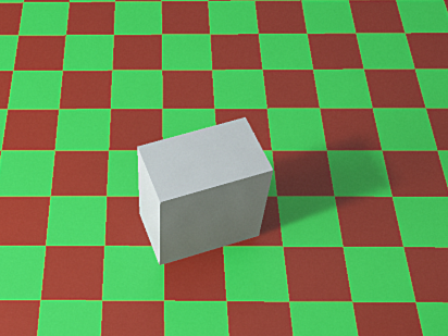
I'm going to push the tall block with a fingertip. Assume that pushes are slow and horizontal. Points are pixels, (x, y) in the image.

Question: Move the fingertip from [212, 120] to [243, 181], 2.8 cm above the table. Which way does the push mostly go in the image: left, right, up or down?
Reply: down

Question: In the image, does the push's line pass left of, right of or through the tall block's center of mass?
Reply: Right of it

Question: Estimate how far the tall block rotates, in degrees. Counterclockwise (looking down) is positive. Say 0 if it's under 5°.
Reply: -37
